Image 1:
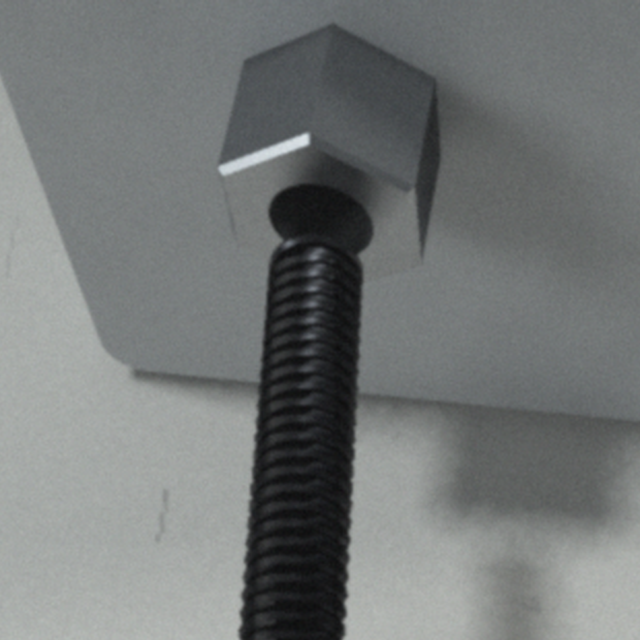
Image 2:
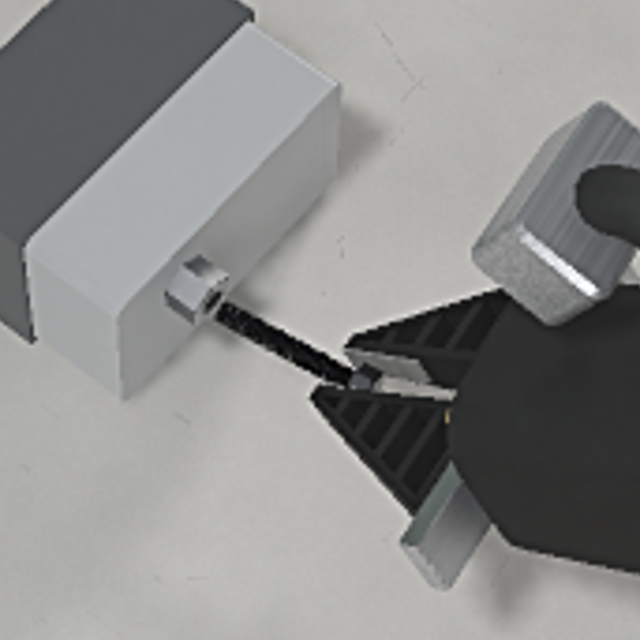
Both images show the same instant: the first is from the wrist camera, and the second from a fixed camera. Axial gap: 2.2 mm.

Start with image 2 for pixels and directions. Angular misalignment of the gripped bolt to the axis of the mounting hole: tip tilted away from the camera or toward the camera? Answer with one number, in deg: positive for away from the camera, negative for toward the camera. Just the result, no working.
-1
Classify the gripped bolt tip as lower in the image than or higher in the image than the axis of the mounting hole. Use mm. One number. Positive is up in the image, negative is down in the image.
-1
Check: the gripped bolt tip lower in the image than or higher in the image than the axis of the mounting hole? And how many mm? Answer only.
Lower, 1 mm
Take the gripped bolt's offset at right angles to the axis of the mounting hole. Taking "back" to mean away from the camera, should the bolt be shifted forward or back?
forward
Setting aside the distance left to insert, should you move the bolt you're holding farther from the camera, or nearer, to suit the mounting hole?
Nearer
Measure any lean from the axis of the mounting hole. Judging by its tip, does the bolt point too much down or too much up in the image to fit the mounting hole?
down
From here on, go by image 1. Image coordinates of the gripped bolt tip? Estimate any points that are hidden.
x=316, y=265
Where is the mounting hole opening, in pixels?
x=321, y=222
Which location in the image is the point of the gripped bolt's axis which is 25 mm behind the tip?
x=293, y=614
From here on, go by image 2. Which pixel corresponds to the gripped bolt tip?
x=220, y=310
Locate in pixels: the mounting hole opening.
x=213, y=302
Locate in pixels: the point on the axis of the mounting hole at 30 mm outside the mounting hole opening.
x=316, y=376
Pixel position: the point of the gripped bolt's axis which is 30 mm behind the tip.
x=332, y=371
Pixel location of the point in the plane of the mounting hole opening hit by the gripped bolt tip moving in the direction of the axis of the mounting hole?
x=212, y=304
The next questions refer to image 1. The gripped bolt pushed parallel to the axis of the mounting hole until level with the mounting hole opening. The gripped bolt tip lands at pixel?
x=322, y=237
